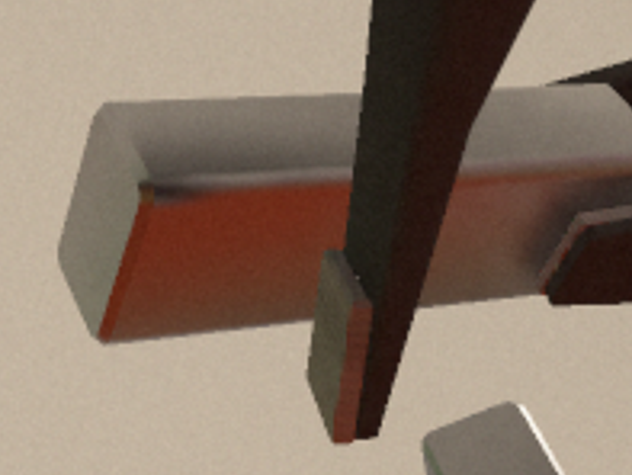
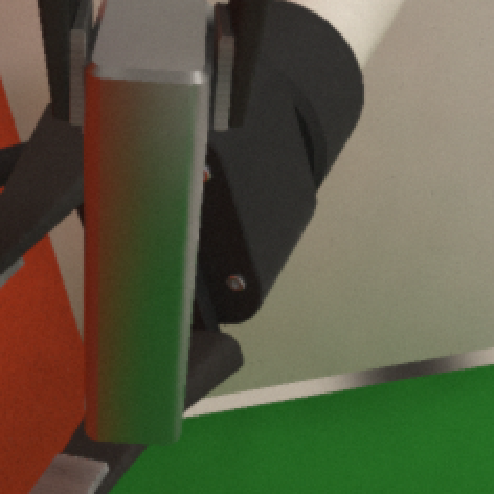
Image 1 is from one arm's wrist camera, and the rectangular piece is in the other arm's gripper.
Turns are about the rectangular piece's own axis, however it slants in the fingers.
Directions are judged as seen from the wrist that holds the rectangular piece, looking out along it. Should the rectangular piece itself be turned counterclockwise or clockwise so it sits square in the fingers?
Counterclockwise
